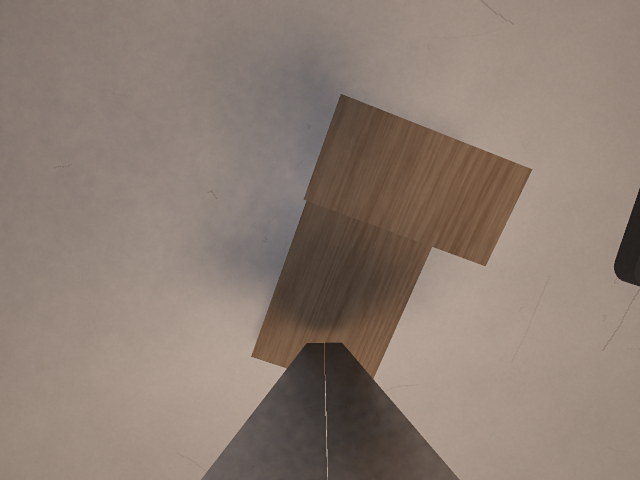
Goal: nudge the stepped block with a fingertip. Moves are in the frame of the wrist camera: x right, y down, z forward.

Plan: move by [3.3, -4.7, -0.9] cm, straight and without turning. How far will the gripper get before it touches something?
About 4.6 cm
